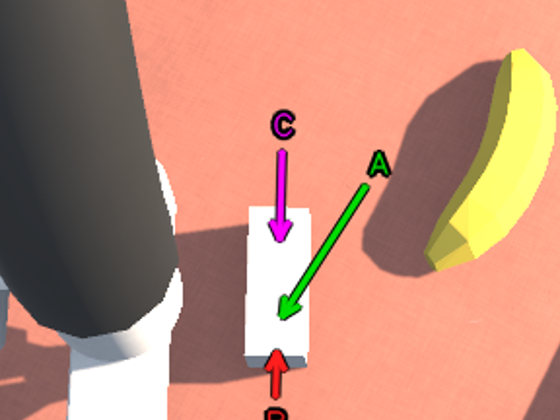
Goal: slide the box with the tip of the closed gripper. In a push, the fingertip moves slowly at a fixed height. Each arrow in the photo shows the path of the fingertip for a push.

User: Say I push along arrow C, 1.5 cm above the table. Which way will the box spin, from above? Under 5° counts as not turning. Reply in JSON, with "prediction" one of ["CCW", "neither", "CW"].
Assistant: {"prediction": "neither"}

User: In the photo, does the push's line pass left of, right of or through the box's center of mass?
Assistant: Through it

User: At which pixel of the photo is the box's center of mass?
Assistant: (278, 287)
